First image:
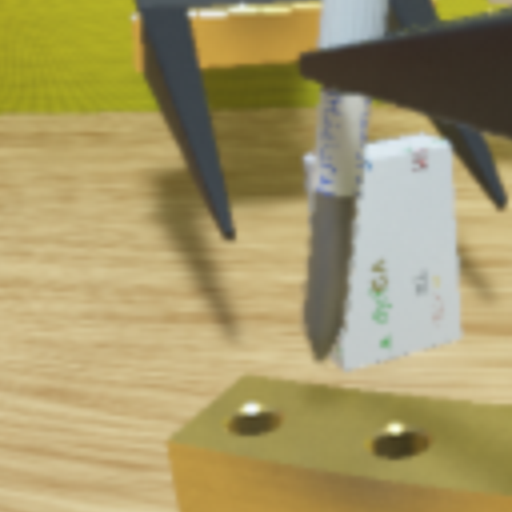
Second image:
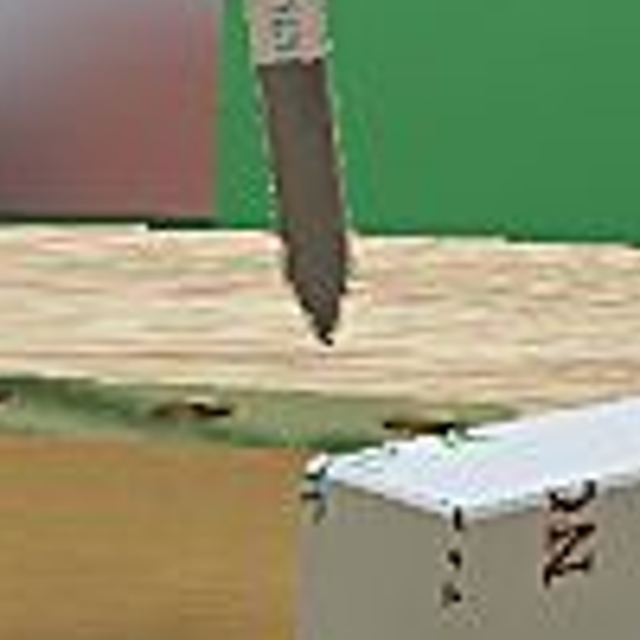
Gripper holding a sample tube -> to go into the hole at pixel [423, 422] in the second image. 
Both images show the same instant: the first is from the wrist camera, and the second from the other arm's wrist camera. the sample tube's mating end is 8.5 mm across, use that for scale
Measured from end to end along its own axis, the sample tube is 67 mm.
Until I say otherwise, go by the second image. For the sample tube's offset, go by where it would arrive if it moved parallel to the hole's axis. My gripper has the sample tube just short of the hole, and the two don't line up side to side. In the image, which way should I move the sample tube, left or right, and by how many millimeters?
Right, 12 mm
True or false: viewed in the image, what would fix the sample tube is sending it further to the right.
True
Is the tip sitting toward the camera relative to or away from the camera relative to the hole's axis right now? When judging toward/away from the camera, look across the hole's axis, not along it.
toward
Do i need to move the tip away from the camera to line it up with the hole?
yes
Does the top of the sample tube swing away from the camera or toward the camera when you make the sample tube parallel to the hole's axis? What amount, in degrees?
away, 2°
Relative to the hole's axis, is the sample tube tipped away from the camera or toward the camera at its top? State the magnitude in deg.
toward, 2°
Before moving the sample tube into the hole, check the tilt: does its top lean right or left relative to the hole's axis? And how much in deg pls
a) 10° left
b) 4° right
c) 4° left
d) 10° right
a
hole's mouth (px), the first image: (254, 420)
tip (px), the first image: (319, 363)
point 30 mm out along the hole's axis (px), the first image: (234, 268)
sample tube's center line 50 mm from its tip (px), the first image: (346, 90)
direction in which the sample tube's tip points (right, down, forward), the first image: [-0.10, 0.98, 0.15]
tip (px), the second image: (327, 342)
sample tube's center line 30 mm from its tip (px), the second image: (294, 87)
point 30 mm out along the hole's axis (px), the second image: (439, 173)
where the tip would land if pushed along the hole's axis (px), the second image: (323, 428)
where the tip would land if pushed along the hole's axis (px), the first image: (324, 413)
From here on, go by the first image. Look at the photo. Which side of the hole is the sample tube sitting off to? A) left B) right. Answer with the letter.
B
